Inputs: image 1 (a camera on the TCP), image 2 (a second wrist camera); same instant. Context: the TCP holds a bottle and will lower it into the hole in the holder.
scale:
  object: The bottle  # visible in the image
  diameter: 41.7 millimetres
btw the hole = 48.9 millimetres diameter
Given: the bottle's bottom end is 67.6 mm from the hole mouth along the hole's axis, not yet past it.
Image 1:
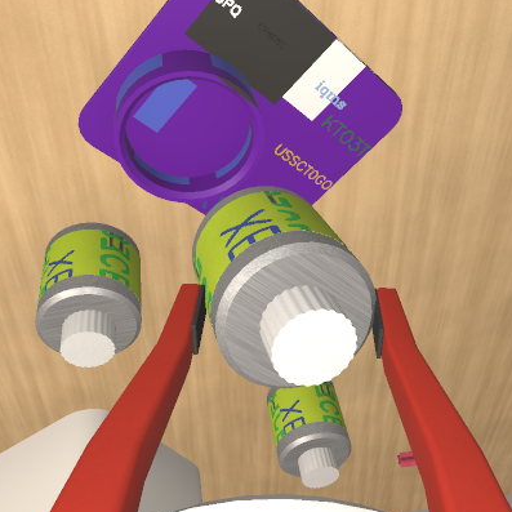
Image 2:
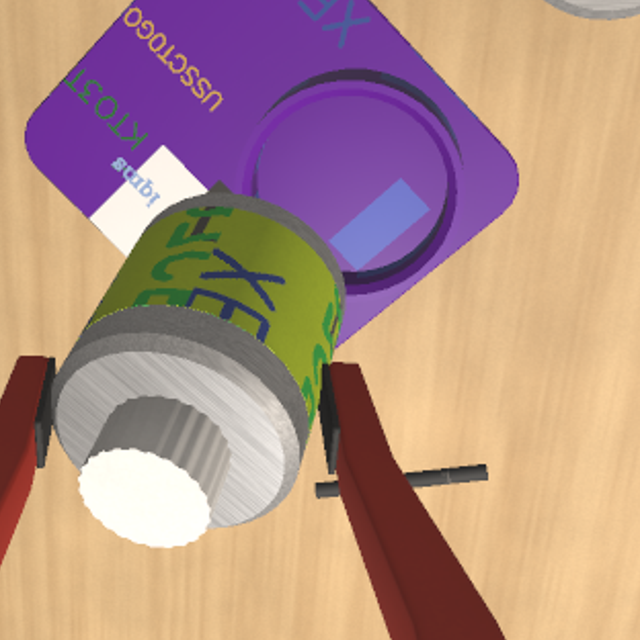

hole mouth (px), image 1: (191, 141)
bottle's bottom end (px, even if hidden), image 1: (259, 248)
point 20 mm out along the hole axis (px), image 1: (195, 170)
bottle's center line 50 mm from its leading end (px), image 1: (305, 330)
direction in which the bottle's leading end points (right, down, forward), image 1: [-0.27, -0.42, 0.87]
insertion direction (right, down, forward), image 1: [-0.19, -0.65, 0.74]
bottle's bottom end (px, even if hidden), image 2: (239, 282)
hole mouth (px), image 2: (347, 195)
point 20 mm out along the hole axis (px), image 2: (341, 218)
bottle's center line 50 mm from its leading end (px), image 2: (160, 462)
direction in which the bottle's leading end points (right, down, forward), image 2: [0.28, -0.59, 0.76]
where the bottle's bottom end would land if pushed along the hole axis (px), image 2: (283, 191)
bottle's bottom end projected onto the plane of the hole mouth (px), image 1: (232, 138)
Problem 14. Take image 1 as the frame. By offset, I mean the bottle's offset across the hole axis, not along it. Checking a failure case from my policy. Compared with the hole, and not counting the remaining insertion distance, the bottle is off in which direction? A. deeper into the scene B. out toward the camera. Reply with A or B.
A
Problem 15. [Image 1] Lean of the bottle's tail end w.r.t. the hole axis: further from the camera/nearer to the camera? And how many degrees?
nearer, 14 degrees
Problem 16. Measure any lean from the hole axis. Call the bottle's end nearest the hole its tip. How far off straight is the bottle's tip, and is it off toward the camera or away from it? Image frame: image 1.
14°, away from the camera
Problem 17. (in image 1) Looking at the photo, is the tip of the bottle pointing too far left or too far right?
It's pointing too far left.
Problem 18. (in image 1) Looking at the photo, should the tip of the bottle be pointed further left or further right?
It should be pointed further right.
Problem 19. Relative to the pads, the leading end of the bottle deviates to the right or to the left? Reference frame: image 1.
left
